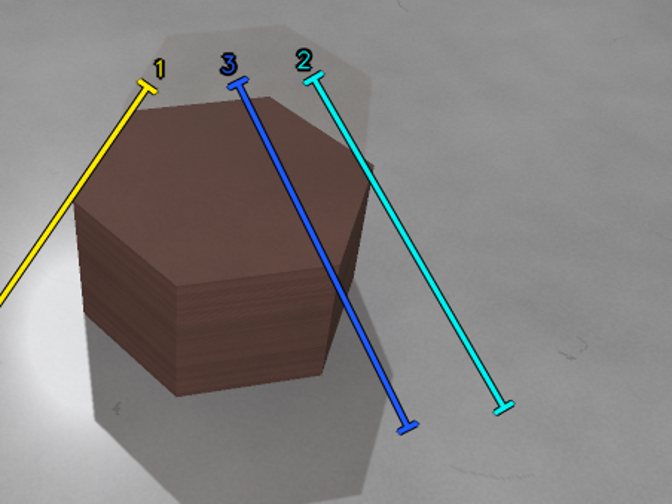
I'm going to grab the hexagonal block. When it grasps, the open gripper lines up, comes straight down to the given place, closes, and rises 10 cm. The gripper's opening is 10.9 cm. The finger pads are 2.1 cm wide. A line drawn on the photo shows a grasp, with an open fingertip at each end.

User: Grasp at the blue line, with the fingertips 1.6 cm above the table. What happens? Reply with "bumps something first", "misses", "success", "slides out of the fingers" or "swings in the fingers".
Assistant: success
